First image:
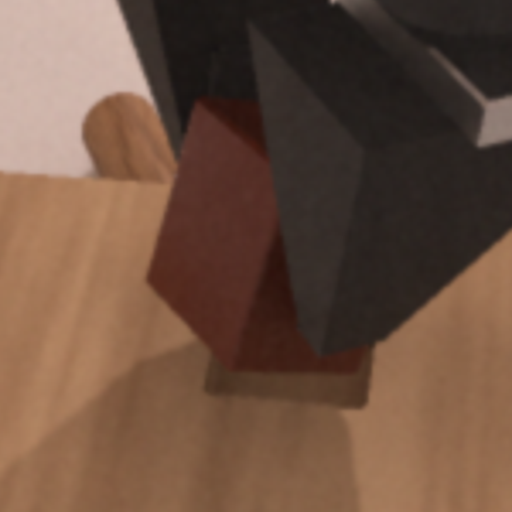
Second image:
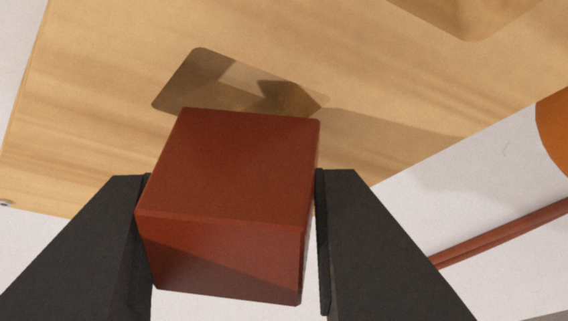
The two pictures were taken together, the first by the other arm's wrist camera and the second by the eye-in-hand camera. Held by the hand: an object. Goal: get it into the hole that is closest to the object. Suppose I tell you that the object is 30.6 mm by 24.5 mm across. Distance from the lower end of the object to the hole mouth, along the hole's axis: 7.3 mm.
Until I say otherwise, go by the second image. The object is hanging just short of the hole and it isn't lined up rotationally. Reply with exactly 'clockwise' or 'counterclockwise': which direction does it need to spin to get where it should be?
clockwise
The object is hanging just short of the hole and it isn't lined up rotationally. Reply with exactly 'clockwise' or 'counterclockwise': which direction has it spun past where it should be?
counterclockwise
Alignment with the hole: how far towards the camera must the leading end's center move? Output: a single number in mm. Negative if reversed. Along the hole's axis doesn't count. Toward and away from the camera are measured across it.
9
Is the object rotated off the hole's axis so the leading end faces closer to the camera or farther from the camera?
Farther
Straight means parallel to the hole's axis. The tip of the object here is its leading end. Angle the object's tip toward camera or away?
toward
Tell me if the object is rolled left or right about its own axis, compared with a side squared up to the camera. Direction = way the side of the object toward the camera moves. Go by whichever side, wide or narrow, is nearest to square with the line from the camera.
Left
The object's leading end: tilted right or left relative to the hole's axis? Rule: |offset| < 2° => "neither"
Right
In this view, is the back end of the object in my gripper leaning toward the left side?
Yes
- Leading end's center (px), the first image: x=248, y=329
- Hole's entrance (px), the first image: x=294, y=339
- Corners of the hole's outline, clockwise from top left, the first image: x=228, y=273, x=382, y=286, x=366, y=411, x=201, y=395
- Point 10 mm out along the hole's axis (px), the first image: x=297, y=290
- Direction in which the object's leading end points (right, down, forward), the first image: [-0.25, 0.81, 0.53]
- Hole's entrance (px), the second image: x=239, y=102
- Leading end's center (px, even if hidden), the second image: x=252, y=152
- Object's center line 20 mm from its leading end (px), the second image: x=234, y=217
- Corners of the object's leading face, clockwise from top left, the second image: x=185, y=107, x=317, y=119, x=312, y=193, x=195, y=181
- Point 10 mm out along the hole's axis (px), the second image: x=236, y=142
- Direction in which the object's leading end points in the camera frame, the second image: [0.14, -0.67, 0.73]
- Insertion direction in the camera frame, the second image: [0.02, -0.89, 0.46]
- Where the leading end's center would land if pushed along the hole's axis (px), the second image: x=253, y=125
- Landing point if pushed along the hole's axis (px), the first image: x=247, y=364
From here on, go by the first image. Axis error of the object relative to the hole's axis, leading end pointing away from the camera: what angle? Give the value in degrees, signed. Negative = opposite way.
-16
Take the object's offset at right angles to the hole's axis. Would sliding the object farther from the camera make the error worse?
No
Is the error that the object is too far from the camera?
No
